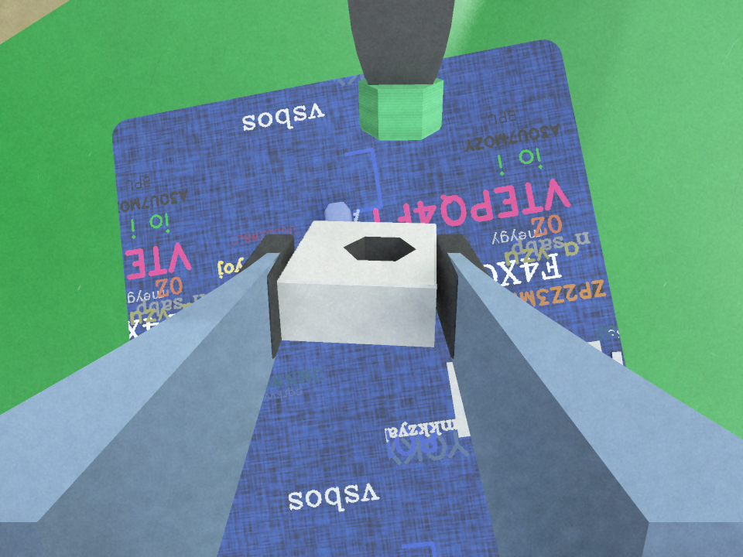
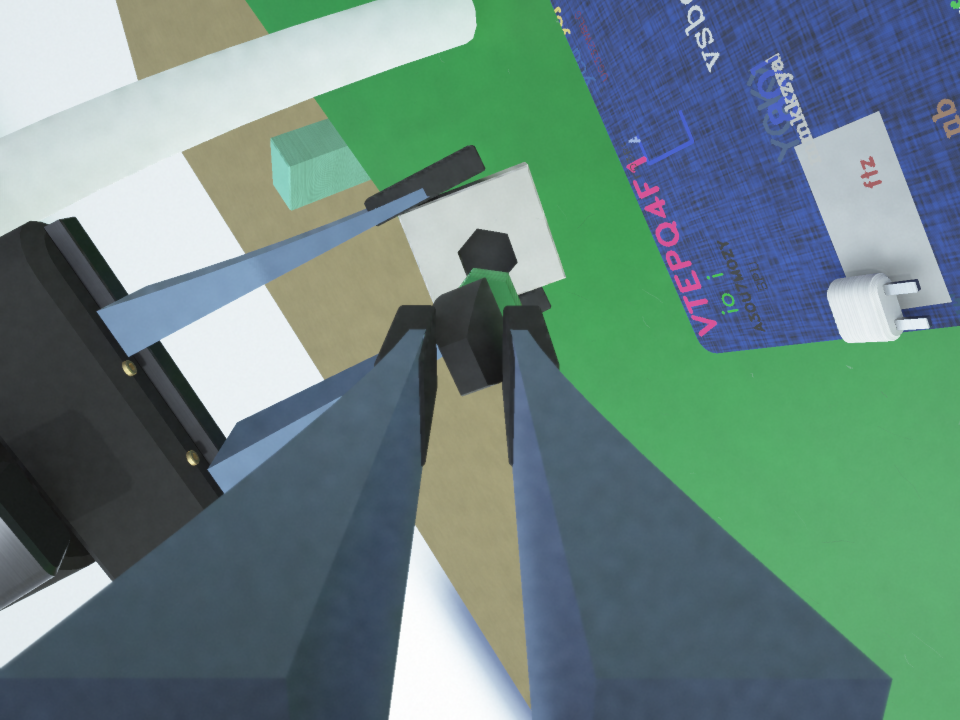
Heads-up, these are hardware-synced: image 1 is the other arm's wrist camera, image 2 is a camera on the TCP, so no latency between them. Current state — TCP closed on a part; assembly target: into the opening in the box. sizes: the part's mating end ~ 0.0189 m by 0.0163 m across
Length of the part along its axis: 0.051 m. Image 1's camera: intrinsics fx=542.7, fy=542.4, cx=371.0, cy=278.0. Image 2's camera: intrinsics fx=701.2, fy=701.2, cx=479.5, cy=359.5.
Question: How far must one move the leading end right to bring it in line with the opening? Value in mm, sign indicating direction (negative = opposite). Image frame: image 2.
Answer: 0
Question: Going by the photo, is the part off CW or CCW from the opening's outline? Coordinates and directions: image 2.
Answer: It's off 3° CCW.
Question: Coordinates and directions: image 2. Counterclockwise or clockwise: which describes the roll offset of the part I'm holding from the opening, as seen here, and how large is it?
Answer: Counterclockwise, 3°.
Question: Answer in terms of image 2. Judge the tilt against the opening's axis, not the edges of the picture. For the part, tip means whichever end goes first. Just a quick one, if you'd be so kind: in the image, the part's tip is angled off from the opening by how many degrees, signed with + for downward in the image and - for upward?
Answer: -2°
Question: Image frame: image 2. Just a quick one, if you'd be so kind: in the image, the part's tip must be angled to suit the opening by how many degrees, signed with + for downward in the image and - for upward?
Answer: +2°
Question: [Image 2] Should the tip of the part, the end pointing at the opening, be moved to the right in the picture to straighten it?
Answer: No
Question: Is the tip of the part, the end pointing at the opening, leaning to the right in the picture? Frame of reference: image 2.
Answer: Yes
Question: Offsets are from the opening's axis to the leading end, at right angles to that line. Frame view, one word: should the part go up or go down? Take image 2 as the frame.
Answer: up
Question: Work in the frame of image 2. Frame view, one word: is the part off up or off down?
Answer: down
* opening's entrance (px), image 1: [379, 248]
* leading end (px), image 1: [400, 129]
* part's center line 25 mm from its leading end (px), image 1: [401, 10]
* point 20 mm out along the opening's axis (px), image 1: [379, 172]
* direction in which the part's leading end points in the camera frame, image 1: [0.02, 0.85, 0.53]
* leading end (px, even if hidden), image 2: [487, 298]
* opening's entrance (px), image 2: [487, 257]
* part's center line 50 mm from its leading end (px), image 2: [464, 364]
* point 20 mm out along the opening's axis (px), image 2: [488, 270]
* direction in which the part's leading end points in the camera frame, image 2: [0.11, -0.36, 0.93]
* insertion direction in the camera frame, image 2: [0.00, -0.32, 0.95]
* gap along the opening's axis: 31 mm
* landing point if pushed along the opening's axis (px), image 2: [486, 275]
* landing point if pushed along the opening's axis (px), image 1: [399, 252]
